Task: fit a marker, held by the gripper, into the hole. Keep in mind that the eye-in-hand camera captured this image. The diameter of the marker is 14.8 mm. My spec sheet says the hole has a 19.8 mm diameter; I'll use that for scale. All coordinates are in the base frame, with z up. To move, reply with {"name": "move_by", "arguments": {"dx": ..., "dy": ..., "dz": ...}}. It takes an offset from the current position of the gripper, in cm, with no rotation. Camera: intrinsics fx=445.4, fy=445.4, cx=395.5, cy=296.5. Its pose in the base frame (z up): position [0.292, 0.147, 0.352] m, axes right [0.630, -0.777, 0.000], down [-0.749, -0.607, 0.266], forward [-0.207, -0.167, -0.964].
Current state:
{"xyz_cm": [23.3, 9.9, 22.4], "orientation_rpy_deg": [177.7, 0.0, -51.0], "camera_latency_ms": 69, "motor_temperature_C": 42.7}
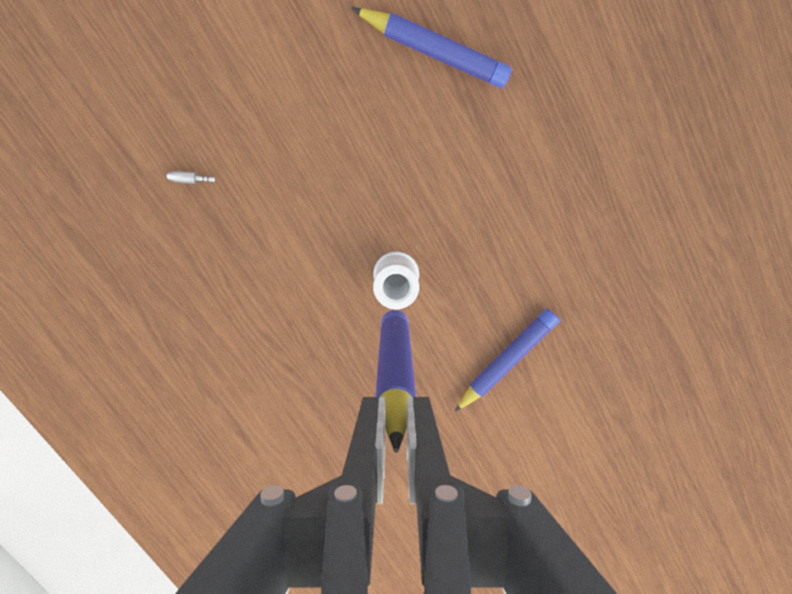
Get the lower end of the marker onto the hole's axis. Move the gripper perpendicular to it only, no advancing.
{"name": "move_by", "arguments": {"dx": 0.1, "dy": -0.1, "dz": 0.0}}

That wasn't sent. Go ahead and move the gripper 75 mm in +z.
{"name": "move_by", "arguments": {"dx": 0.0, "dy": 0.0, "dz": 7.5}}

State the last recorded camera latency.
69 ms
